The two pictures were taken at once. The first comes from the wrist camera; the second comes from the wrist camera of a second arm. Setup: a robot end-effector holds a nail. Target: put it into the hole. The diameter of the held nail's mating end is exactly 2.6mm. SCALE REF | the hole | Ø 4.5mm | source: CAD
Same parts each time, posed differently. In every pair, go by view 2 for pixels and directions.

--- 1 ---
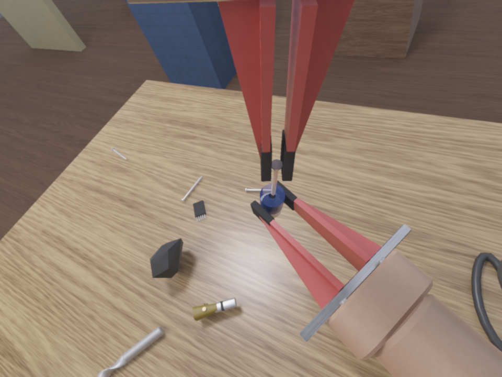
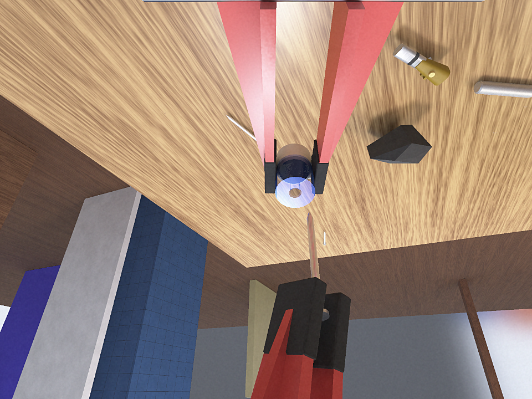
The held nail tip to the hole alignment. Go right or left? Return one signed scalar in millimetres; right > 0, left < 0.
-5.3
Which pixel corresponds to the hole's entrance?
[295, 192]
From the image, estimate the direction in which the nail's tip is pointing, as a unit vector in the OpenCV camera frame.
[0.04, -0.65, 0.76]
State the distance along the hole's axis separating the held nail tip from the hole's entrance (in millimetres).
16.9 mm

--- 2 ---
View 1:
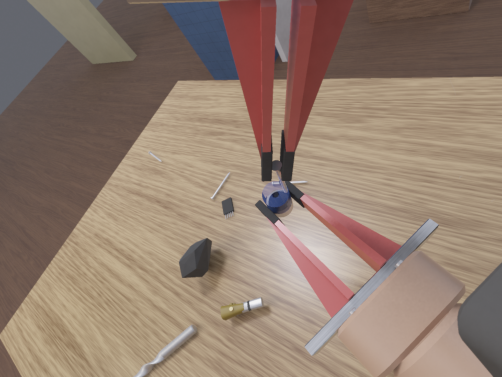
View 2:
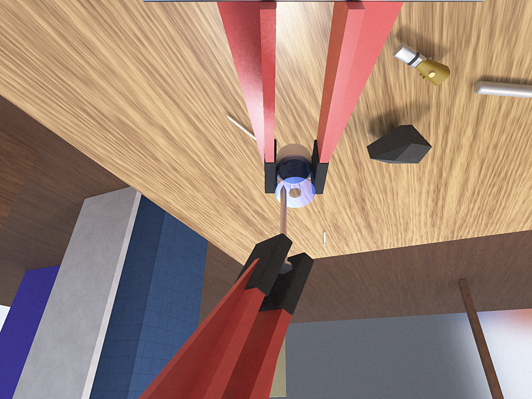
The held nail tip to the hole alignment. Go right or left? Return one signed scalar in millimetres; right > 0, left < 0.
+5.0
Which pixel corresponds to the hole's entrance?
[295, 192]
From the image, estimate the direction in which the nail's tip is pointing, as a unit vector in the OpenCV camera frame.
[0.04, -0.65, 0.76]
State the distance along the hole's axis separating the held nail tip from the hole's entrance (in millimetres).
1.0 mm

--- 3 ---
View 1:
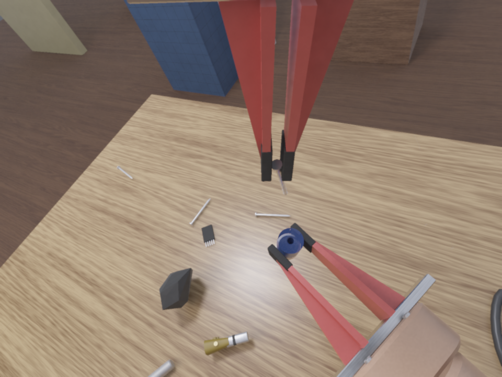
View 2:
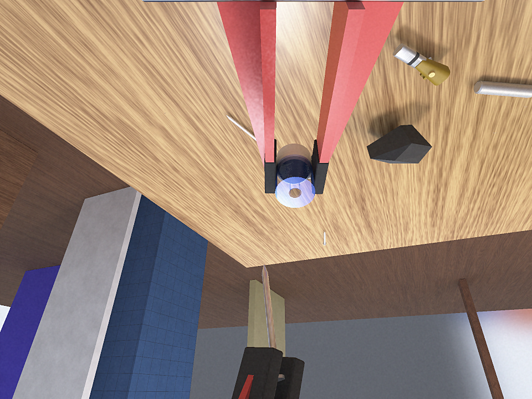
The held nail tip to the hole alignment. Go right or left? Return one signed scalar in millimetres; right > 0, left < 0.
+13.1
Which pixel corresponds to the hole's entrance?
[295, 192]
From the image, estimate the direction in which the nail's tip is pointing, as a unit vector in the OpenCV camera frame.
[-0.10, -0.74, 0.66]
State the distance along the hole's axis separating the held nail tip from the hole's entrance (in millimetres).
23.8 mm

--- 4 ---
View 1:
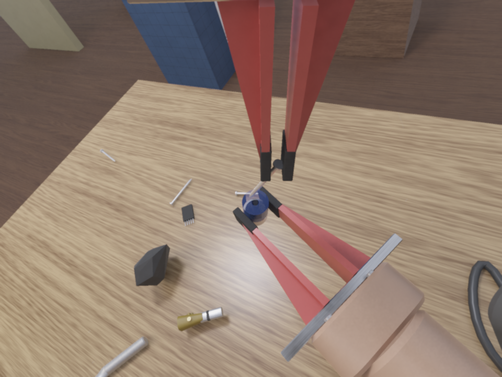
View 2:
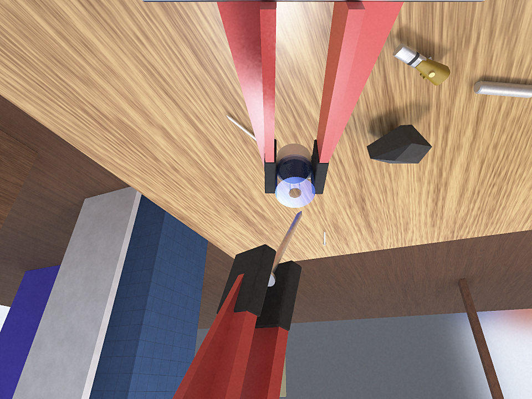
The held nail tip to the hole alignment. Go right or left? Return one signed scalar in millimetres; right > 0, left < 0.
-2.3
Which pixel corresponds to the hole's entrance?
[295, 192]
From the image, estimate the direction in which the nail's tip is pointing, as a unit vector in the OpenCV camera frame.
[0.34, -0.45, 0.83]
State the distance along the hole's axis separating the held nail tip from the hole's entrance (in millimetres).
9.2 mm

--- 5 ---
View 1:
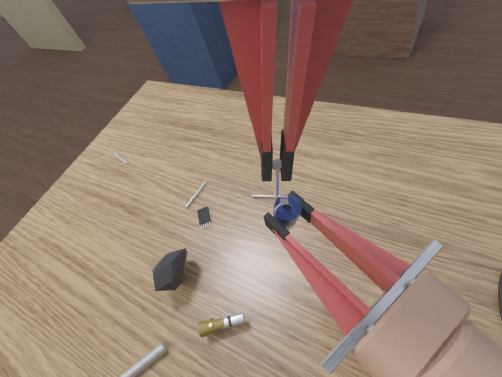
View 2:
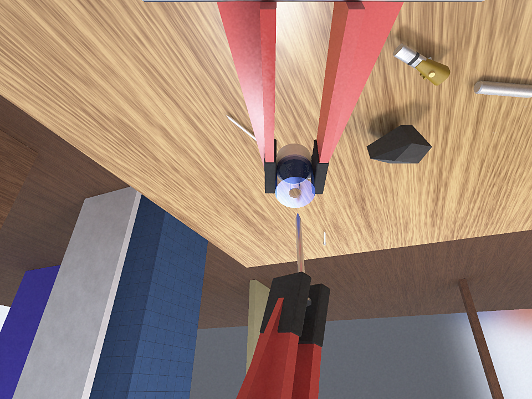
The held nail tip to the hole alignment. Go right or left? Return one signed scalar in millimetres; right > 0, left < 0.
-0.7
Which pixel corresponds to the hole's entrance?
[295, 192]
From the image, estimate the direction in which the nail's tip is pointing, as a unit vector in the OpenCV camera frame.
[0.03, -0.69, 0.72]
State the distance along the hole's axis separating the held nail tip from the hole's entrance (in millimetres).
3.3 mm

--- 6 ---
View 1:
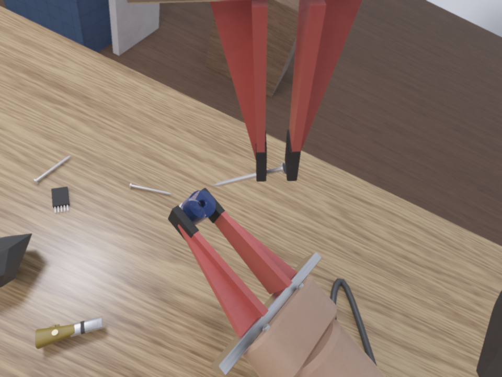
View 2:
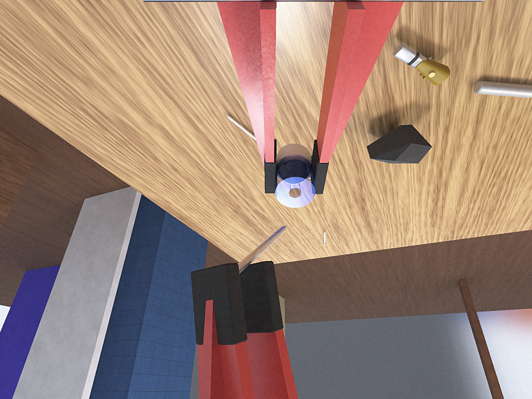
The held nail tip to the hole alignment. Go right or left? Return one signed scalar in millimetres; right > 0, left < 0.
+4.0
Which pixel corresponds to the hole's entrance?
[295, 192]
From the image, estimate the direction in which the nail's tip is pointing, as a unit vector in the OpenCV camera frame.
[0.45, -0.28, 0.85]
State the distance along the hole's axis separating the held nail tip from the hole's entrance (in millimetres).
15.9 mm
